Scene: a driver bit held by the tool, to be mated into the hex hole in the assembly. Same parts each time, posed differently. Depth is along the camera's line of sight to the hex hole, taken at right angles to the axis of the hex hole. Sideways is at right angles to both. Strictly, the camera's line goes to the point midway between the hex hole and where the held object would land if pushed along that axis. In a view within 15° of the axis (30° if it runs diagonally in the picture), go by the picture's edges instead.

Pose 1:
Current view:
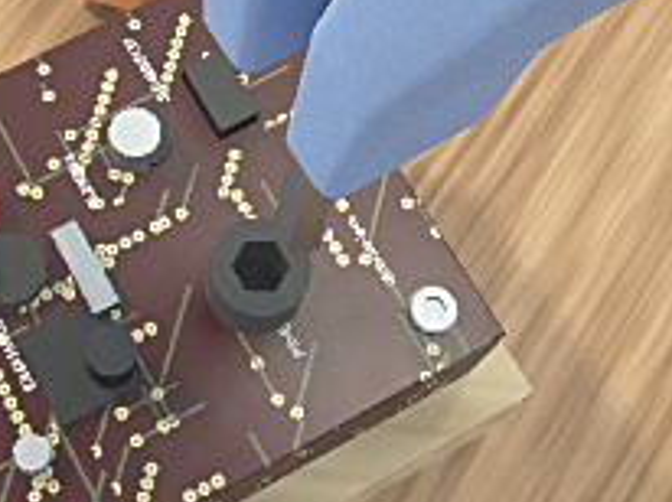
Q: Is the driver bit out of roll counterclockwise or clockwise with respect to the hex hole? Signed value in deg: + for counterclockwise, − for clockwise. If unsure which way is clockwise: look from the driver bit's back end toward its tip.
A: +1
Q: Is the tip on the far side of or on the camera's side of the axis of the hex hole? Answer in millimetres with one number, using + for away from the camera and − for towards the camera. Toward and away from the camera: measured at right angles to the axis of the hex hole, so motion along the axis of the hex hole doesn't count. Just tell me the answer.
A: +2.6
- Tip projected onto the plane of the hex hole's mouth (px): [292, 249]
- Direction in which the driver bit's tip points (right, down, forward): [0.00, 0.44, 0.90]

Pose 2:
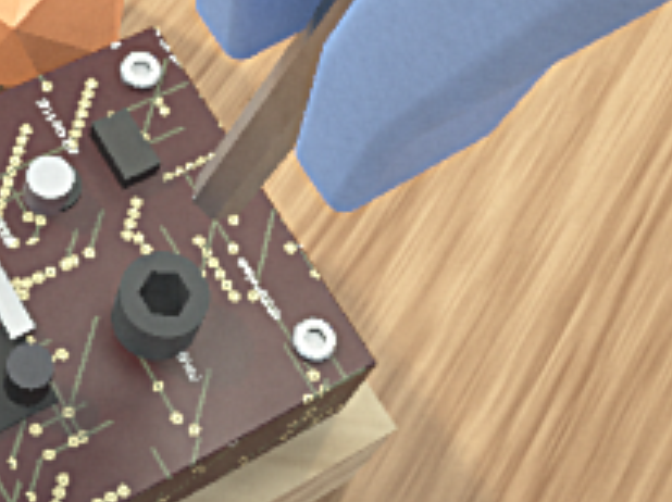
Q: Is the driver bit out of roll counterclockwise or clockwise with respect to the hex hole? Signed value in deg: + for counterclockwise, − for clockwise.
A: +17
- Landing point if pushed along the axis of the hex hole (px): [177, 294]
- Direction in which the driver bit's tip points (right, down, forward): [-0.19, 0.39, 0.90]

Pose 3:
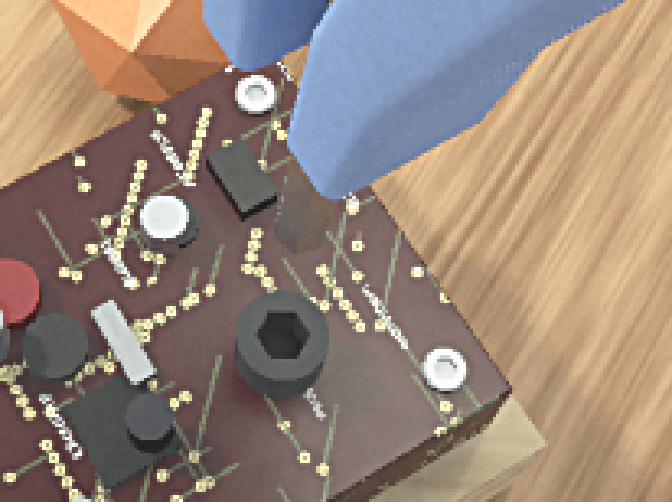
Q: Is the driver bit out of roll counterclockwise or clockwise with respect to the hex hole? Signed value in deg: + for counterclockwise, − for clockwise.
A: +17
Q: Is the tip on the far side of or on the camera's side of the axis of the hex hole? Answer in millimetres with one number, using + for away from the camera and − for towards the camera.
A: +3.1
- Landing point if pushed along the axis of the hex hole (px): [285, 307]
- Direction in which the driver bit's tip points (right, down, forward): [0.00, 0.44, 0.90]

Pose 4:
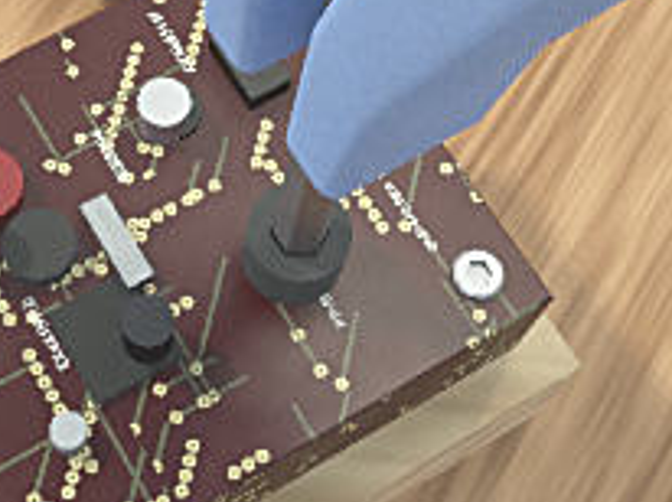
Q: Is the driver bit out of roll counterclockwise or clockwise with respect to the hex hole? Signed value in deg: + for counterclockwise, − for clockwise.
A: 0
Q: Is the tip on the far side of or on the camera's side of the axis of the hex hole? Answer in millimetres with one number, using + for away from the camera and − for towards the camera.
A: 0.0
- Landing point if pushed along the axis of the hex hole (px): [299, 230]
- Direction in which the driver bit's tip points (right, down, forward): [0.00, 0.44, 0.90]

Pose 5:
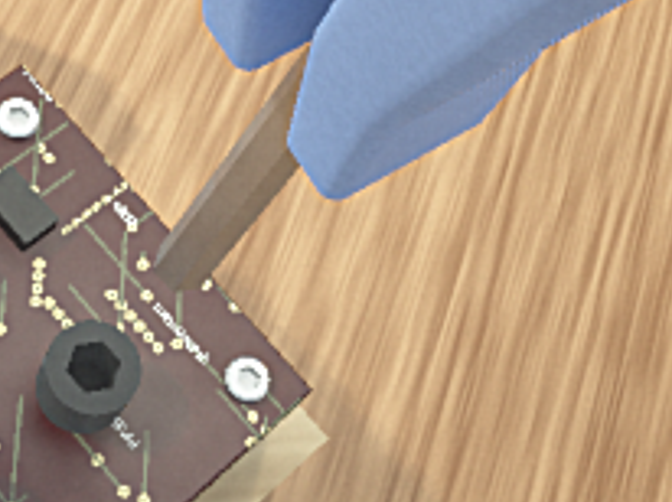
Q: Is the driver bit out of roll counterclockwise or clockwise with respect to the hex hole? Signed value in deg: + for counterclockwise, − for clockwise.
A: +2
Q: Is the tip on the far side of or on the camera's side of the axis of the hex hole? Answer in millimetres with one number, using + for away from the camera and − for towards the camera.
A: +4.8
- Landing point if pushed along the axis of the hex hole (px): [133, 339]
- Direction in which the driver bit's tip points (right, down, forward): [-0.31, 0.53, 0.79]

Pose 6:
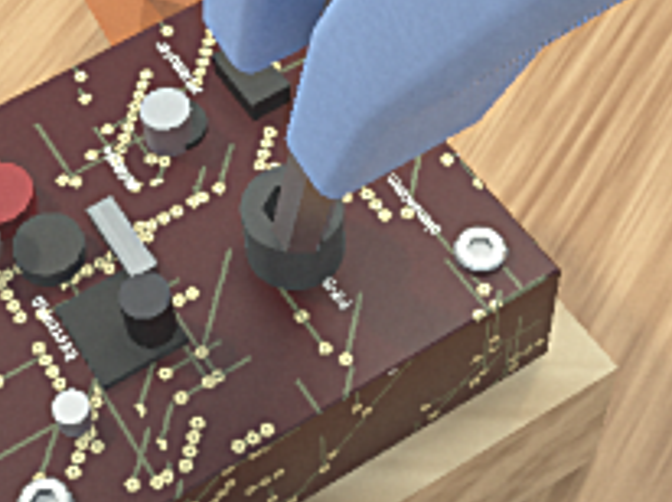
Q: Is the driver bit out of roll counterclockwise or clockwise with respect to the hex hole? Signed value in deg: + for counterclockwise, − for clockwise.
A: 0
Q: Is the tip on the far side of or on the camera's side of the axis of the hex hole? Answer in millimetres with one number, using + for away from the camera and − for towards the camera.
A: -3.6
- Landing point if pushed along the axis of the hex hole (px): [300, 238]
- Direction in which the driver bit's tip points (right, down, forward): [0.00, 0.44, 0.90]

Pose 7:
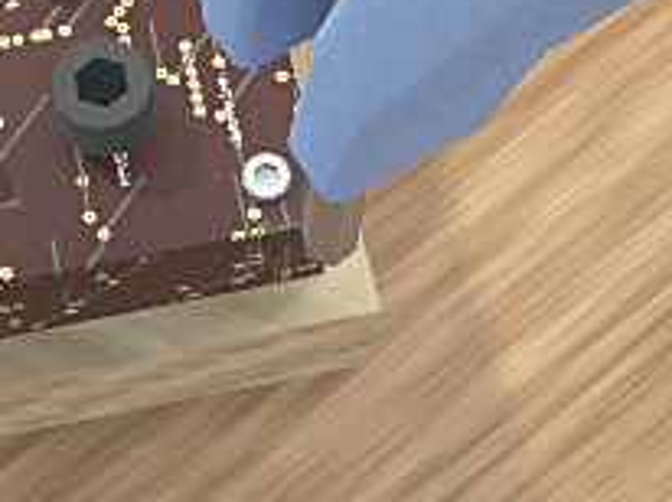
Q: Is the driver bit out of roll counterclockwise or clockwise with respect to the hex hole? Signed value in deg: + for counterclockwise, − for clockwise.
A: -3
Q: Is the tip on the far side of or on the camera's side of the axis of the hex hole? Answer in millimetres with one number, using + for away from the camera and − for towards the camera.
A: -17.6
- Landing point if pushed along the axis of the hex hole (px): [328, 242]
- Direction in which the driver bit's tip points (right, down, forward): [0.07, 0.45, 0.89]
